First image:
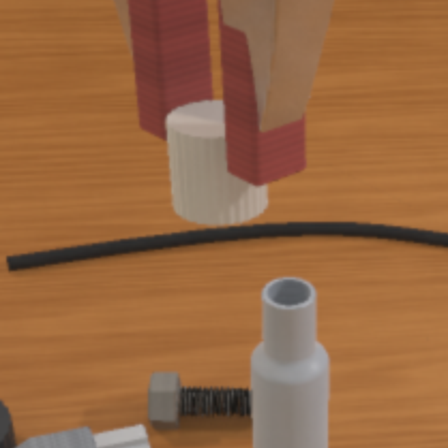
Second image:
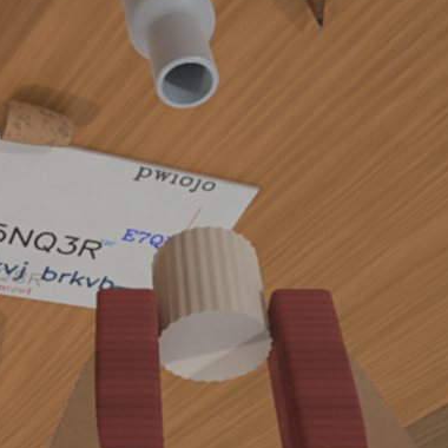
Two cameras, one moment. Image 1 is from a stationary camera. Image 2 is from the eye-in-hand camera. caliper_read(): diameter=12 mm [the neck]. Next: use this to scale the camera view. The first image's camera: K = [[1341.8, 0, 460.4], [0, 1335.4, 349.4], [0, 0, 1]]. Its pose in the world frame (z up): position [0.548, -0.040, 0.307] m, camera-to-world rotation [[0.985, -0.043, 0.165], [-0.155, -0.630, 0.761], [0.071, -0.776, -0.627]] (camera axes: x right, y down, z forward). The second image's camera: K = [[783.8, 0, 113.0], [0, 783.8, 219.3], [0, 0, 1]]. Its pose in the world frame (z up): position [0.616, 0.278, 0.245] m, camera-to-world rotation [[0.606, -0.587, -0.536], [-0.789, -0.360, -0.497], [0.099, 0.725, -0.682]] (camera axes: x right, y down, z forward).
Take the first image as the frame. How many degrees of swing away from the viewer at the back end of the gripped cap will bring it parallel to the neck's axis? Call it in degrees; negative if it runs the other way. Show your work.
If it were straight, the gripped cap would be seen about 57° from end-on
It's seen about 64° from end-on
Its back end leans 64 - 57 = 7° away from the viewer, so its leading end points toward the viewer
Answer: -7

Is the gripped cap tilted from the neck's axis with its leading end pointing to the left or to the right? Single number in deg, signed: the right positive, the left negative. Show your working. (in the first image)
Leading end at (220, 204)
10 mm back along its center line: (217, 158)
If it were straight, that would be at (218, 161)
The difference has a component of 0.7 px to the left
At about 5.14 px/mm, that's 0.7 / 5.14 = 0.1 mm
Its back end leans asin(0.1 / 10) = 1° that way, so its leading end points to the right
Answer: 1

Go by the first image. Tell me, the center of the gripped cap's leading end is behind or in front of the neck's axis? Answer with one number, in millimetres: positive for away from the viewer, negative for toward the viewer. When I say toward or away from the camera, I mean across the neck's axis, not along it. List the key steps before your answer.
The first image: leading end at (220, 204), neck at (289, 292)
The second image: leading end at (204, 264), neck at (187, 83)
Let g be the gap along the axis, d the offset away from the first image's camera, and s the offset to the right in the first image
s ≈ -13.8 mm
In the first image it looks 18.0 mm out along the axis: 0.8 g + 0.6 d + 0.02 s = 18.0
In the second image it looks 31.5 mm out along the axis: 0.62 g - 0.64 d - 0.45 s = 31.5
Solving: g = 30.4 mm, d = -10.1 mm
Answer: -10.1
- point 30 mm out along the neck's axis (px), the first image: (287, 177)
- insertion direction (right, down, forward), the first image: [-0.07, 0.78, 0.63]
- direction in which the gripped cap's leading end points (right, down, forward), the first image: [-0.04, 0.84, 0.53]
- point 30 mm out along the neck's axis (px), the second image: (217, 195)
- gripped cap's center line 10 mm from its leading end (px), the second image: (208, 307)
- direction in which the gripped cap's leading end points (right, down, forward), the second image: [0.00, -0.68, 0.73]
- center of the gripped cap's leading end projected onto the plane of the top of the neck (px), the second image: (177, 151)
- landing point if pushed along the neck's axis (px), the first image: (226, 321)
